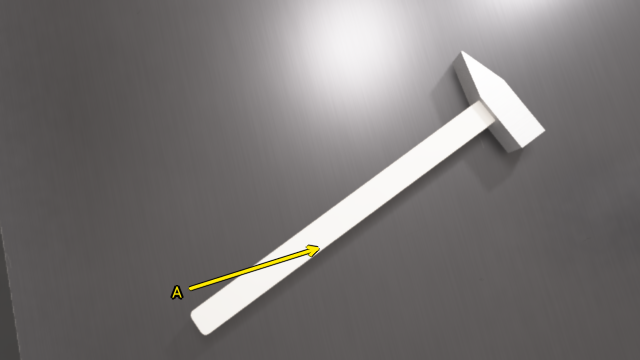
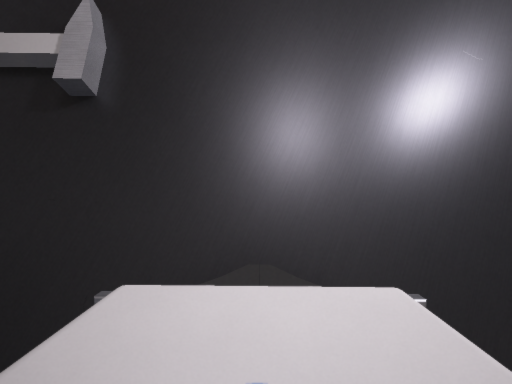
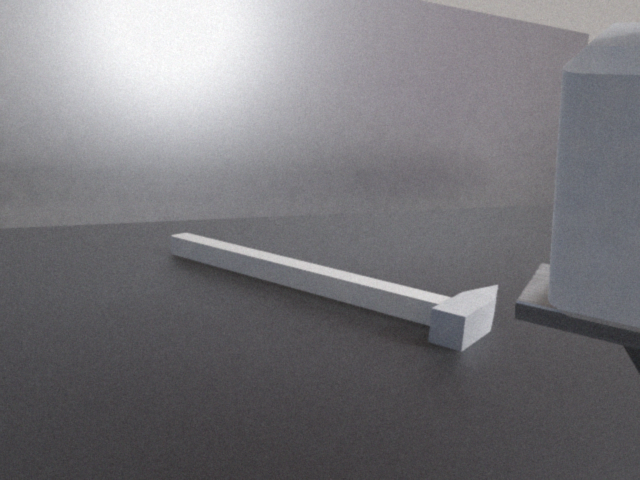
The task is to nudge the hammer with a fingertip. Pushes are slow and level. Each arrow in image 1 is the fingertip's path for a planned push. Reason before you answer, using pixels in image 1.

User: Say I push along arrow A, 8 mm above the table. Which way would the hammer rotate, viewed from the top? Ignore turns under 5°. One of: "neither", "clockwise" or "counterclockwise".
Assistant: Center of mass: [471, 125]
Path: [190, 288] to [316, 248]
Looking along the push, its line passes 50 mm right of the center of mass.
Pushing on the right turns it counterclockwise.
Answer: counterclockwise
